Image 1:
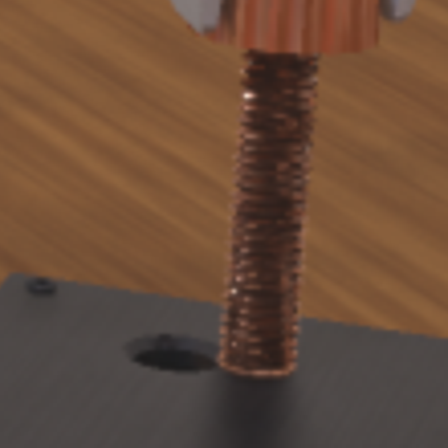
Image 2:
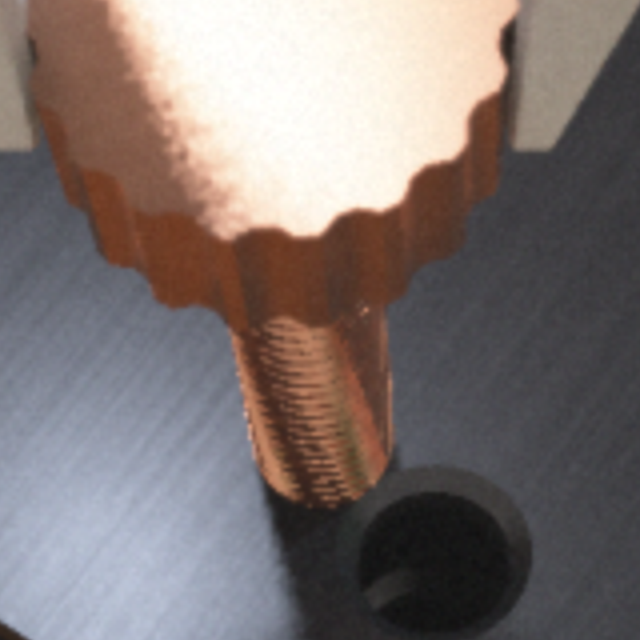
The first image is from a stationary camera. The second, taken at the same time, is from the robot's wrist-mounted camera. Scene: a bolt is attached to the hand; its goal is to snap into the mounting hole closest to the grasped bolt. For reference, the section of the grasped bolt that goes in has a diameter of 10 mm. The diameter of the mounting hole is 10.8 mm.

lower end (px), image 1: (256, 368)
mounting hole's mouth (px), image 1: (176, 353)
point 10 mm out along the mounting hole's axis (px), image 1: (182, 278)
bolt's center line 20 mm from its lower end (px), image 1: (268, 212)
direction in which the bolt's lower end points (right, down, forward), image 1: [-0.08, 0.99, 0.13]
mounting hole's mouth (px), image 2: (434, 553)
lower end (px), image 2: (323, 443)
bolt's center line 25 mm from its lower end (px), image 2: (302, 276)
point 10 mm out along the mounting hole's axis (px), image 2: (437, 487)
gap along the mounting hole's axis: 0.1 cm
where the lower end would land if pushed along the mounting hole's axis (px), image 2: (324, 447)
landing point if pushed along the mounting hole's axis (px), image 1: (256, 372)
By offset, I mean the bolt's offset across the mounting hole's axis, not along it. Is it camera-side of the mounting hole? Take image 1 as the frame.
Yes.
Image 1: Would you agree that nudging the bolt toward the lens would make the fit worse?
Yes
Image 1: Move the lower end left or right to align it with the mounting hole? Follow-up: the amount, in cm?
1.0 cm left
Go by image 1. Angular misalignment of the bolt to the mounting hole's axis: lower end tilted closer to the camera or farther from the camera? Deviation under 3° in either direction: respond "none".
closer
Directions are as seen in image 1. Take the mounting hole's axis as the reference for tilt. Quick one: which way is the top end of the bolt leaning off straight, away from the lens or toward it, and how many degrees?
Away from the lens, 4.9°
